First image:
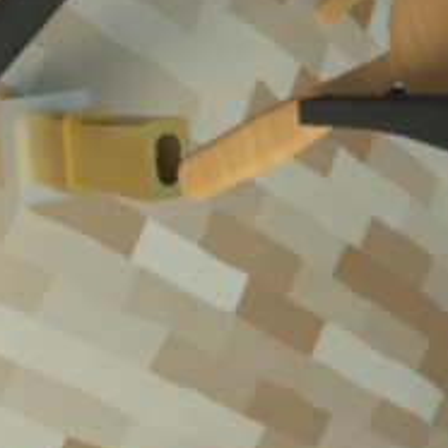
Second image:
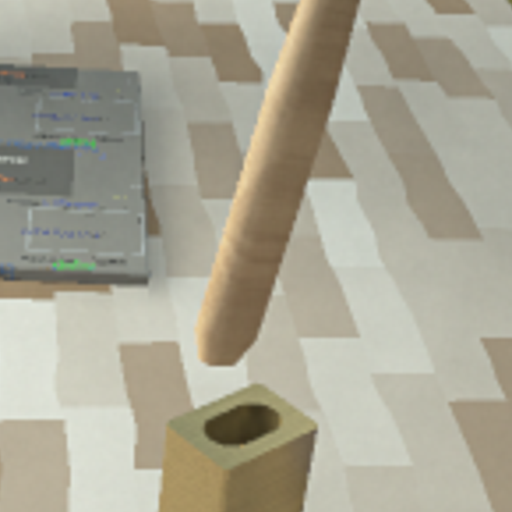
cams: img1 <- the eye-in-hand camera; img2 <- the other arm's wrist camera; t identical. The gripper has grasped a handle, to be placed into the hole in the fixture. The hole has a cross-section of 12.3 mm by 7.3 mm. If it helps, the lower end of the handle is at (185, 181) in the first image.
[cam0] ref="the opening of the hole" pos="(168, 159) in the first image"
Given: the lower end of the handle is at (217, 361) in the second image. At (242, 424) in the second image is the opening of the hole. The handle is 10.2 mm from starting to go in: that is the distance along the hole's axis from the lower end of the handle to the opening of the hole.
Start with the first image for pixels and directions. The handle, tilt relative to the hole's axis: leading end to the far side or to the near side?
Far side

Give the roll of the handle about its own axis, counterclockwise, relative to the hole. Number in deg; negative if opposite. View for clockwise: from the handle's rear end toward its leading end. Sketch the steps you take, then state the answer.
Across its leading end, its midline runs from (182, 167) to (188, 195)
Matched to the hole, that would run from (182, 167) to (188, 195)
So it's rolled about 0°
Final answer: 0

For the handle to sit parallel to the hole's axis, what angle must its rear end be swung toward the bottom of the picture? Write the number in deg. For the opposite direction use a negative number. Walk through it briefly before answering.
Leading end at (185, 181)
50 mm back along its center line: (319, 110)
If it were straight, that would be at (349, 205)
The difference has a component of 90.5 px toward the top of the picture
At about 6.13 px/mm, that's 90.5 / 6.13 = 14.8 mm
Its rear end leans asin(14.8 / 50) = 17° that way, so its leading end points toward the bottom of the picture
Final answer: 17

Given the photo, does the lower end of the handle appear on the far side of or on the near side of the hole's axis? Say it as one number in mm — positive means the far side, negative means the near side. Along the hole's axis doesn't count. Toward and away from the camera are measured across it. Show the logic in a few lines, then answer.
The first image: leading end at (185, 181), hole at (168, 159)
The second image: leading end at (217, 361), hole at (242, 424)
Let g be the gap along the axis, d the offset away from the first image's camera, and s the offset downward in the first image
s ≈ 4.3 mm
In the first image it looks 4.4 mm out along the axis: 0.57 g + 0.82 d - 0.02 s = 4.4
In the second image it looks 7.7 mm out along the axis: 0.81 g - 0.49 d - 0.31 s = 7.7
Solving: g = 10.2 mm, d = -1.6 mm
Final answer: -1.6
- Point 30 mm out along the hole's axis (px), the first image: (251, 168)
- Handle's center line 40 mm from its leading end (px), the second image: (313, 56)
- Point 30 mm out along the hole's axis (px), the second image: (270, 228)
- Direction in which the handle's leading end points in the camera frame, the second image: [-0.27, 0.87, 0.41]
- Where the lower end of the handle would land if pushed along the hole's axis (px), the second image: (209, 423)
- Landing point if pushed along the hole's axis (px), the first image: (160, 177)
